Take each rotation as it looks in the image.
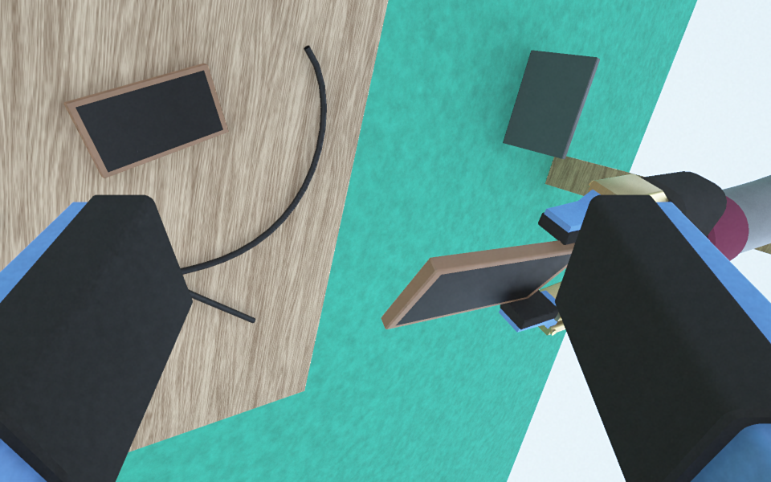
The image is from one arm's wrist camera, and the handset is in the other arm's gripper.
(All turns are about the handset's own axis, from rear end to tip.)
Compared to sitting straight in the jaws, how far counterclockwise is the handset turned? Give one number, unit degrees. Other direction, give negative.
-19
